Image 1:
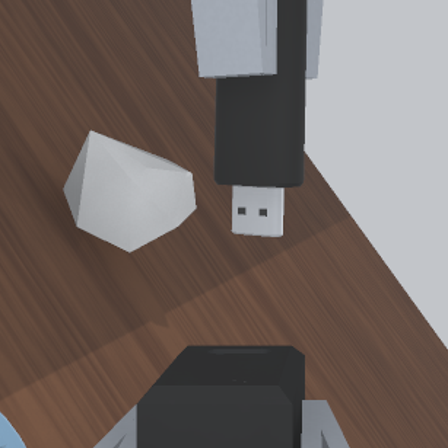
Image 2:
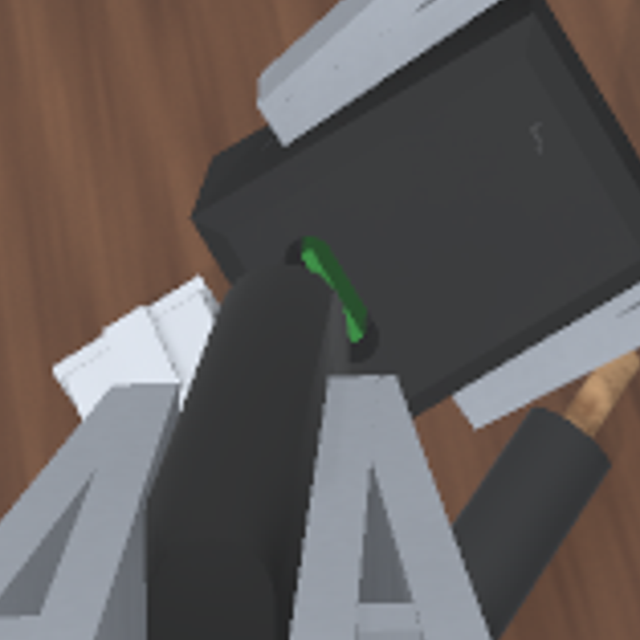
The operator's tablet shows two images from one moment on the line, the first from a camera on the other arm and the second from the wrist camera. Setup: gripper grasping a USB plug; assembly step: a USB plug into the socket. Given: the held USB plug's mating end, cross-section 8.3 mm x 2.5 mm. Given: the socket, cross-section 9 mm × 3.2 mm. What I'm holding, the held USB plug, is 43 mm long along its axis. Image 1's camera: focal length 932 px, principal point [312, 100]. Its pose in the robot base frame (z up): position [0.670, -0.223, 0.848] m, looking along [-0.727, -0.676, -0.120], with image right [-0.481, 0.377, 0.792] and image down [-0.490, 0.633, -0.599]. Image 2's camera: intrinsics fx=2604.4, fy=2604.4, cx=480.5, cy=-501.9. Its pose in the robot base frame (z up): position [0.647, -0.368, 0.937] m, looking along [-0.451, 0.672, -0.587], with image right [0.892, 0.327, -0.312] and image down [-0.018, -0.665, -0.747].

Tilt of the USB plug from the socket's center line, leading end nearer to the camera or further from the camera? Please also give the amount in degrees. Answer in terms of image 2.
1.5° further
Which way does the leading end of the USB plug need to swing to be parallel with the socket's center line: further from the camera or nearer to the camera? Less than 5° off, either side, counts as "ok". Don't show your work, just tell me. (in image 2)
ok
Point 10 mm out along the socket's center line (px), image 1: [238, 279]
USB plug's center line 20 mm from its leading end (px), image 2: [263, 468]
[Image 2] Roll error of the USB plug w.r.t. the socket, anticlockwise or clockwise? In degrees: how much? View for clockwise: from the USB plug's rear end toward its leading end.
29.0° clockwise
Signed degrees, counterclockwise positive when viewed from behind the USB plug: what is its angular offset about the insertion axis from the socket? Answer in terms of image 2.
-29.0
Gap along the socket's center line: 16.3 mm
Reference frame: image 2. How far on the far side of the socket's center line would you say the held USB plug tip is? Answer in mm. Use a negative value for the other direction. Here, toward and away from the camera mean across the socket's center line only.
-2.0
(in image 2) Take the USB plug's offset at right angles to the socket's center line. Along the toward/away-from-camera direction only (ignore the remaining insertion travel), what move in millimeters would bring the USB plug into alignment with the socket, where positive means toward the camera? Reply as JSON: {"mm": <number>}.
{"mm": -2.0}
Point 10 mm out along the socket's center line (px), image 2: [323, 351]
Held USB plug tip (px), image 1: [257, 234]
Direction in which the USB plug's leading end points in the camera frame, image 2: [0.01, 0.02, 1.00]
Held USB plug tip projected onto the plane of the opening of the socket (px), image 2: [310, 264]
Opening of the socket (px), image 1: [239, 351]
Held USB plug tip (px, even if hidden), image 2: [294, 348]
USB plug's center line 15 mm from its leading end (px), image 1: [259, 129]
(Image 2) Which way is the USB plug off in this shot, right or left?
It's off to the left.
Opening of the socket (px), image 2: [331, 299]
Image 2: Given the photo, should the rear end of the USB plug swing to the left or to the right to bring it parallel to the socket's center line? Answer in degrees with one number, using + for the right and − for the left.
+1.2
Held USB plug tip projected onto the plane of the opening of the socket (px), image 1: [258, 351]
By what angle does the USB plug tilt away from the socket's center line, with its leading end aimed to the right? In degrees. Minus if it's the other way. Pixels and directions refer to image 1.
-1.9
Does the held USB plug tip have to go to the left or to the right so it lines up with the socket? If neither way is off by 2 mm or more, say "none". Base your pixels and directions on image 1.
Left
